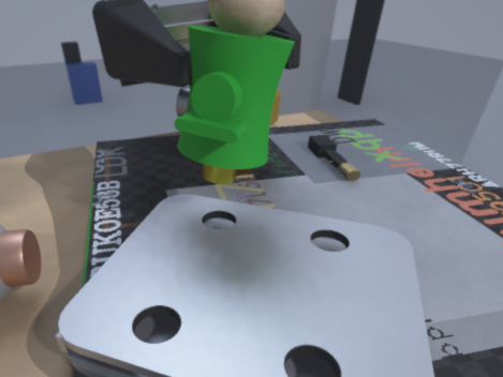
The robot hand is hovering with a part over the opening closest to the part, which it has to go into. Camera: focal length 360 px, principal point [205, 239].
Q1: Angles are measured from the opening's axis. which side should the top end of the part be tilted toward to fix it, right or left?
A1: left

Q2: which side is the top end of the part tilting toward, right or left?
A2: right

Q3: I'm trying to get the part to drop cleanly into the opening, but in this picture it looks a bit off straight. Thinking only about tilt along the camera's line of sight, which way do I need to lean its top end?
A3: Toward the camera

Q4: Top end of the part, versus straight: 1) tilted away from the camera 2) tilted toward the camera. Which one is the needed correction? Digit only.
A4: 2

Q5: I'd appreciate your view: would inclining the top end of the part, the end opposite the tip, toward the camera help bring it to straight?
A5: Yes

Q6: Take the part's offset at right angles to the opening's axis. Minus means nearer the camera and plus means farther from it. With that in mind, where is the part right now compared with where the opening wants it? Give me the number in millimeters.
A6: +2.3 mm

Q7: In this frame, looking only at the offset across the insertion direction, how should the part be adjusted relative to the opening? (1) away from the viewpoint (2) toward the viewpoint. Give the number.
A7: 2

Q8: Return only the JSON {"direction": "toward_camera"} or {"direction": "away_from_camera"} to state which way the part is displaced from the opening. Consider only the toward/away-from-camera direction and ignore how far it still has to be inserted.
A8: {"direction": "away_from_camera"}
